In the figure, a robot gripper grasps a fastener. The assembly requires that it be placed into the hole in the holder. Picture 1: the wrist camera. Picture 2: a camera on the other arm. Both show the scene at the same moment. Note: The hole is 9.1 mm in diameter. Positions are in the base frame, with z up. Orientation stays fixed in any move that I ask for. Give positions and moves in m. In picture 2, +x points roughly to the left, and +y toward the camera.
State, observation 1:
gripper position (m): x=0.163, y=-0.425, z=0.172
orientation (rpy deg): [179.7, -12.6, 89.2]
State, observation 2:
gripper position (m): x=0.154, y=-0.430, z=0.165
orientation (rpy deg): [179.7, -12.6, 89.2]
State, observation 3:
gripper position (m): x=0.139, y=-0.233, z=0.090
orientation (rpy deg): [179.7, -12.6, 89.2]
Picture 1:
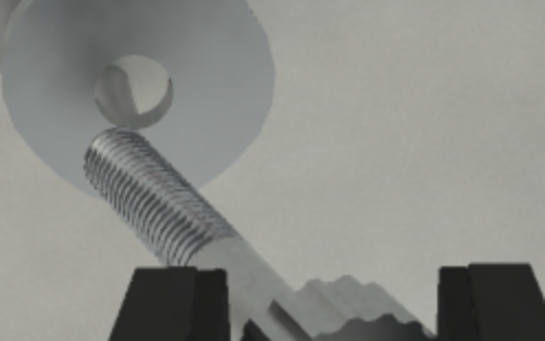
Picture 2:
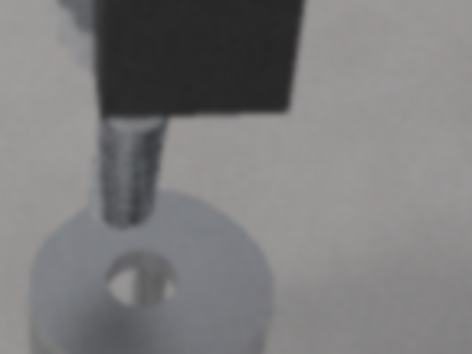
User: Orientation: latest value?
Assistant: [179.7, -12.6, 89.2]
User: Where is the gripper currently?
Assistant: x=0.139, y=-0.233, z=0.090
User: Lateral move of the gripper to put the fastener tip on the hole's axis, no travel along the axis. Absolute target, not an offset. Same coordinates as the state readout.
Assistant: x=0.136, y=-0.229, z=0.090
